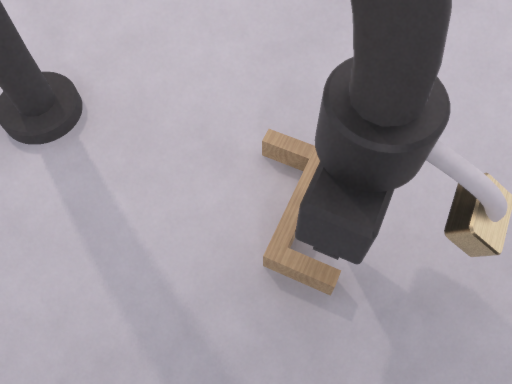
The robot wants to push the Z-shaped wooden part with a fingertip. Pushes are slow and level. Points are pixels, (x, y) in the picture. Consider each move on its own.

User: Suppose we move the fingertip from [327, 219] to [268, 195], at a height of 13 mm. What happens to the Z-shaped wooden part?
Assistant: It slides along with almost no turn.

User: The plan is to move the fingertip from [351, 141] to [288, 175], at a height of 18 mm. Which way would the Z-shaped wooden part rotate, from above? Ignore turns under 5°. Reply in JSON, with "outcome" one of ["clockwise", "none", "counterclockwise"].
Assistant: {"outcome": "counterclockwise"}

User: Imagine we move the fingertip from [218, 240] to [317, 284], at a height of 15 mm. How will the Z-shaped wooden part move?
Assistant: It slides, and turns counterclockwise by about 30° (seen from above).

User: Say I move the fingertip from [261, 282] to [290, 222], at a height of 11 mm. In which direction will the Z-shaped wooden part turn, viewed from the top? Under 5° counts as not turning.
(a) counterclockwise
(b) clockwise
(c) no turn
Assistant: c

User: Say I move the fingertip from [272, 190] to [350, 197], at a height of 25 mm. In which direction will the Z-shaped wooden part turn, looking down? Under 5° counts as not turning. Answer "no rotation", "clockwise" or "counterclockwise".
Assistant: clockwise

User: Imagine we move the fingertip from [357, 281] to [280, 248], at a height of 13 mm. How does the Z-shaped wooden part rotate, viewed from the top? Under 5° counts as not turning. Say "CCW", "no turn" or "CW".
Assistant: CW

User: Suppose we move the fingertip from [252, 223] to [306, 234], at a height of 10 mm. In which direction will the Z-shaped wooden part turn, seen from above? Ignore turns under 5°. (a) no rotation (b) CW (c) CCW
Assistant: c

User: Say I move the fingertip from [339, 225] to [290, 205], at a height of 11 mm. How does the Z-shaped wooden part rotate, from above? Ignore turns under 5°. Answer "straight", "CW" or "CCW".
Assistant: straight

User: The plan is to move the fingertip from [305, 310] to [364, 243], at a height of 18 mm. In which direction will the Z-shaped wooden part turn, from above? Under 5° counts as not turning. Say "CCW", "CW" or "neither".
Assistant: CCW

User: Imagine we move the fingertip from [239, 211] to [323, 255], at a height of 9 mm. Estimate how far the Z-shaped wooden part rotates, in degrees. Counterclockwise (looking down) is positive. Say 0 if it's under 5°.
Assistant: 30

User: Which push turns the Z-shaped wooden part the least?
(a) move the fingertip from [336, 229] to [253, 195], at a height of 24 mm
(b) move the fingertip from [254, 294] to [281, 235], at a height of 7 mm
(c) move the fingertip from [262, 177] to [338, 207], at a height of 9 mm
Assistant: (b)
